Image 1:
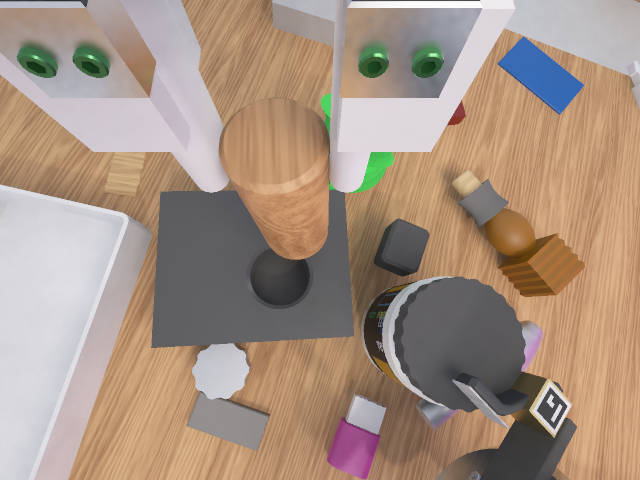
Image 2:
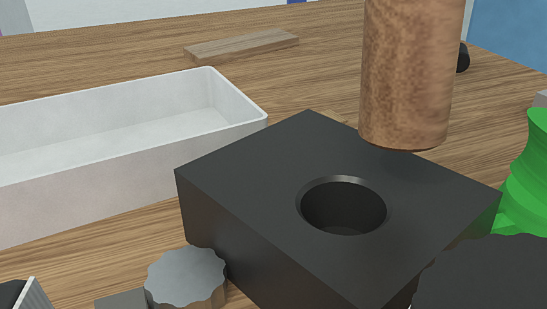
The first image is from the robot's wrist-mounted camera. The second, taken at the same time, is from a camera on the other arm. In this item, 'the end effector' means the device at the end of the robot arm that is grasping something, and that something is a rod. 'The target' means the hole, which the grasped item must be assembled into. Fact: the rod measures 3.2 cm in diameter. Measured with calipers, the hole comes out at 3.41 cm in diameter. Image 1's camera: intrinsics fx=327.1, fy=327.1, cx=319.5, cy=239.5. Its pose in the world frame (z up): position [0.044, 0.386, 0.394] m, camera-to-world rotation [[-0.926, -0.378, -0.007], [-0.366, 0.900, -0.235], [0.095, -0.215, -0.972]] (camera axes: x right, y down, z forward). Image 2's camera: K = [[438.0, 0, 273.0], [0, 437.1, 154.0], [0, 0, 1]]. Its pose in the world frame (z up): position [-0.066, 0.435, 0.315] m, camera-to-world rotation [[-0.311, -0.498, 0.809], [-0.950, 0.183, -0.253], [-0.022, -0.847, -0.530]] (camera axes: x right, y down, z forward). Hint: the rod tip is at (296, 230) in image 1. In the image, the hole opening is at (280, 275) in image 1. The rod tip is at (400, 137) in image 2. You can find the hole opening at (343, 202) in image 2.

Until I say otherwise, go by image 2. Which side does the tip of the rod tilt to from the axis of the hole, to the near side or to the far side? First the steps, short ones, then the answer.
Tip at (400, 137)
30 mm back along its center line: (408, 57)
If it were straight, that would be at (412, 60)
The difference has a component of 3.9 px to the far side
At about 0.99 px/mm, that's 3.9 / 0.99 = 3.9 mm
Its upper end leans asin(3.9 / 30) = 7° that way, so its tip points to the near side
So: Near side

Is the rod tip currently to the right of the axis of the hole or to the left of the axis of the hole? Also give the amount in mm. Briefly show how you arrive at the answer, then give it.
Tip at (400, 137), hole at (343, 202)
Gap along the axis ≈ 25.5 mm
Pushed straight in, it lands at (392, 191)
Its miss has a component of 47.7 px right
Scale that way ≈ 2.56 px/mm
Offset = 47.7 / 2.56 = 18.6 mm
So: 18.6 mm right

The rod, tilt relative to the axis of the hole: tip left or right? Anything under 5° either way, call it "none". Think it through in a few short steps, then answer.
Tip at (400, 137)
30 mm back along its center line: (408, 57)
If it were straight, that would be at (412, 60)
The difference has a component of 3.8 px left
At about 3.03 px/mm, that's 3.8 / 3.03 = 1.3 mm
Its upper end leans asin(1.3 / 30) = 2° that way, so its tip points right
So: none

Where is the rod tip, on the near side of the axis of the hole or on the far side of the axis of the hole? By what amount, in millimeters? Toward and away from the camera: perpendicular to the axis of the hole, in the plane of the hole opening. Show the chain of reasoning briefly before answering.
Tip at (400, 137), hole at (343, 202)
Gap along the axis ≈ 25.5 mm
Pushed straight in, it lands at (392, 191)
Its miss has a component of 17.0 px to the far side
Scale that way ≈ 1.5 px/mm
Offset = 17.0 / 1.5 = 11.3 mm
So: 11.3 mm to the far side
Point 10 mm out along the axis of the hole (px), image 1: (279, 272)
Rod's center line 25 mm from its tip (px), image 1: (291, 211)
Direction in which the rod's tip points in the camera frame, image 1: [0.02, 0.30, 0.96]
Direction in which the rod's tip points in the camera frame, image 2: [0.03, 0.91, 0.41]
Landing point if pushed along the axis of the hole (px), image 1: (295, 240)

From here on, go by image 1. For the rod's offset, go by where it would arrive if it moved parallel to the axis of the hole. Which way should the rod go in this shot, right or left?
It should go left.

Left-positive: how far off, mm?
-8.4 mm
